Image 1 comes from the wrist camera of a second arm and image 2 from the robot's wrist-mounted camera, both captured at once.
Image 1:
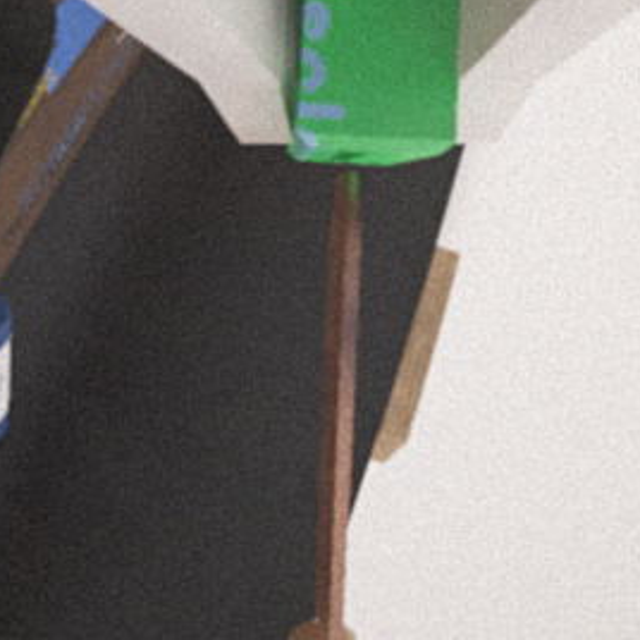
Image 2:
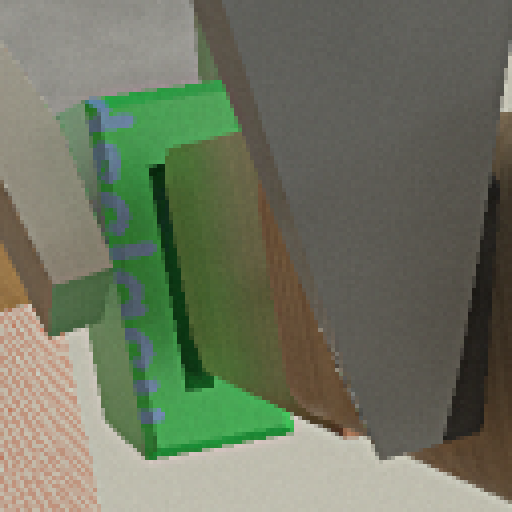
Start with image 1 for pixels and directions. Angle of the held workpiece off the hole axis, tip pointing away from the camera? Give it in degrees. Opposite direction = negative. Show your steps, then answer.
Tip at (346, 173)
50 mm back along its center line: (331, 520)
If it were straight, that would be at (331, 520)
The difference has a component of 0.0 px further from the camera
At about 2.81 px/mm, that's 0.0 / 2.81 = 0.0 mm
Its tail end leans asin(0.0 / 50) = 0° that way
Answer: 0

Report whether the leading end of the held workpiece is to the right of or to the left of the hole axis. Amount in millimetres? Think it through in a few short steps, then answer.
Tip at (346, 173), hole at (344, 156)
Gap along the axis ≈ 2.3 mm
Pushed straight in, it lands at (347, 156)
Its miss has a component of 2.5 px to the right
Scale that way ≈ 7.32 px/mm
Offset = 2.5 / 7.32 = 0.3 mm
Answer: right, 0.3 mm

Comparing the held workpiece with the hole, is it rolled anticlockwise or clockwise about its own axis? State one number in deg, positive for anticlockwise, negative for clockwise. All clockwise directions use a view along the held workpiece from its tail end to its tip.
0

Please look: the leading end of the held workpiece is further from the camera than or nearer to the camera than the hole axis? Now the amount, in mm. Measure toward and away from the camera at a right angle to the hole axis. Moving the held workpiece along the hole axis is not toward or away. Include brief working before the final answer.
Tip at (346, 173), hole at (344, 156)
Gap along the axis ≈ 2.3 mm
Pushed straight in, it lands at (347, 156)
Its miss has a component of 0.7 px nearer to the camera
Scale that way ≈ 0.34 px/mm
Offset = 0.7 / 0.34 = 2.1 mm
Answer: nearer, 2.1 mm
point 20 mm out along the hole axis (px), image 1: (338, 300)
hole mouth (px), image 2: (181, 278)
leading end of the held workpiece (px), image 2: (182, 259)
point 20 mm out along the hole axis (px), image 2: (211, 284)
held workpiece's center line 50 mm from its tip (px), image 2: (271, 271)
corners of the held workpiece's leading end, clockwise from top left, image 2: (165, 180), (172, 179), (199, 336), (192, 337)
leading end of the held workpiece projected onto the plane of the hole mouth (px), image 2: (179, 258)

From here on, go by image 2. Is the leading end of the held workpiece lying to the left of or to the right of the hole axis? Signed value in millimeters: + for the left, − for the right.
0.2
